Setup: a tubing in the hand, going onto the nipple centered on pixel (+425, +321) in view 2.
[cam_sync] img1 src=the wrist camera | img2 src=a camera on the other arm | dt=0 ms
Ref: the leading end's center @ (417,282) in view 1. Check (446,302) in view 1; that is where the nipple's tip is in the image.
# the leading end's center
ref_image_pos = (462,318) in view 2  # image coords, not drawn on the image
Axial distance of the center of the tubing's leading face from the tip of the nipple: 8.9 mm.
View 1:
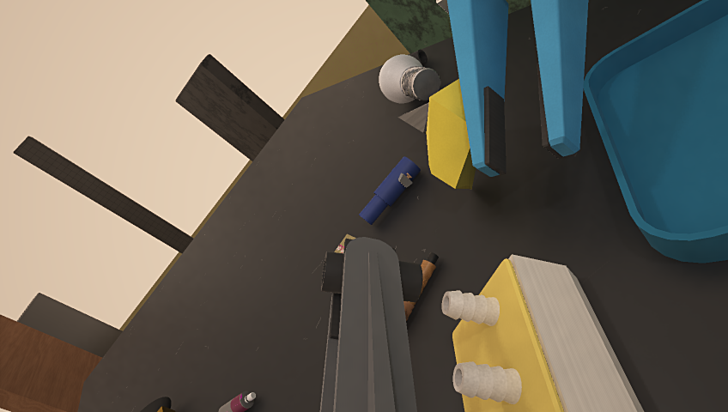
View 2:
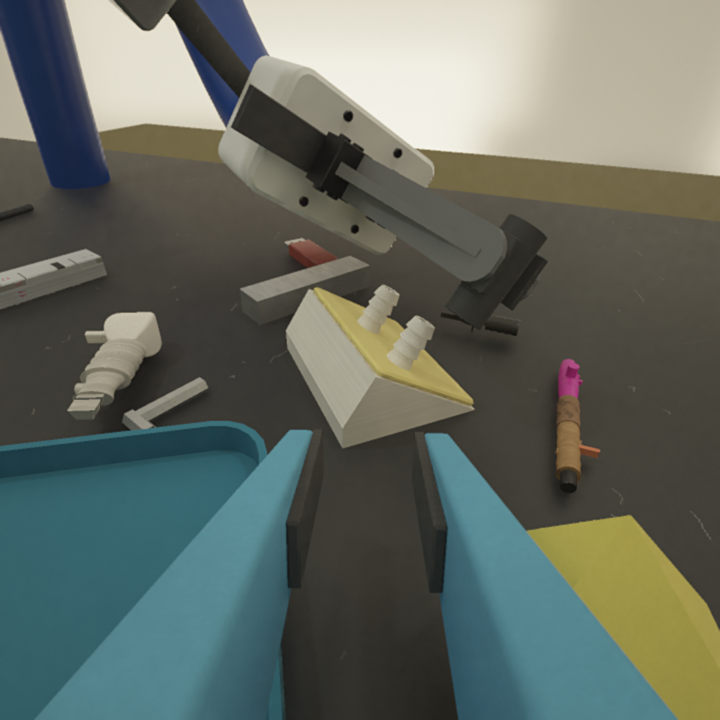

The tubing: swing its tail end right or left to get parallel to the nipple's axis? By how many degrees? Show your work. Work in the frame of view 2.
Leading end at (462,318)
30 mm back along its center line: (515,243)
If it were straight, that would be at (514,241)
The difference has a component of 2.4 px right
At about 3.06 px/mm, that's 2.4 / 3.06 = 0.8 mm
Its tail end leans asin(0.8 / 30) = 2° that way, so its leading end points left
Answer: 2° left
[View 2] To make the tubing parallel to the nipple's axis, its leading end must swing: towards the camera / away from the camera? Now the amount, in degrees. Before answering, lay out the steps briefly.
If it were straight, the tubing would be seen about 84° from end-on
It's seen about 87° from end-on
Its tail end leans 87 - 84 = 3° away from the camera, so its leading end points towards the camera
Answer: 3° away
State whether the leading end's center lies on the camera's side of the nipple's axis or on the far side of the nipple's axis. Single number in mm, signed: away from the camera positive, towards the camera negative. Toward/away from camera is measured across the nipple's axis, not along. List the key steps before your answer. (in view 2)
View 2: leading end at (462,318), nipple at (425,321)
View 1: leading end at (417,282), nipple at (446,302)
Let g be the gap along the axis, d the offset away from view 2's camera, and s the offset to the right in view 2
s ≈ 10.1 mm
In view 2 it looks 8.0 mm out along the axis: 0.99 g + 0.16 d = 8.0
In view 1 it looks -5.5 mm across the axis (down is positive): 1.0 d - 0.06 s = -5.5
Solving: g = 8.9 mm, d = -4.9 mm
Answer: -4.9
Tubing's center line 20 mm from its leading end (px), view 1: (366,276)
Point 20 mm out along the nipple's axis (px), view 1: (393,292)
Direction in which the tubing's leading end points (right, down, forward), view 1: [0.98, 0.14, 0.13]
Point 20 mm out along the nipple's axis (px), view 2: (456,274)
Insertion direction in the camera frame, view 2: [-0.51, 0.81, 0.30]
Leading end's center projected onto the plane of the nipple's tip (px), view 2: (447,339)
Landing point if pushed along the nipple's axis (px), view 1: (438,286)
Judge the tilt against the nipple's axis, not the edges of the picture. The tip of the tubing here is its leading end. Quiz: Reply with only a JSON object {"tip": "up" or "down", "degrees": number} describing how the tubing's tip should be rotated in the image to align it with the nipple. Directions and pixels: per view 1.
{"tip": "down", "degrees": 4}
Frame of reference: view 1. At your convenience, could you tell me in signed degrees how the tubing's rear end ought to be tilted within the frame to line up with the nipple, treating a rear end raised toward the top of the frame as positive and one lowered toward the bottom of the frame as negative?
+4°
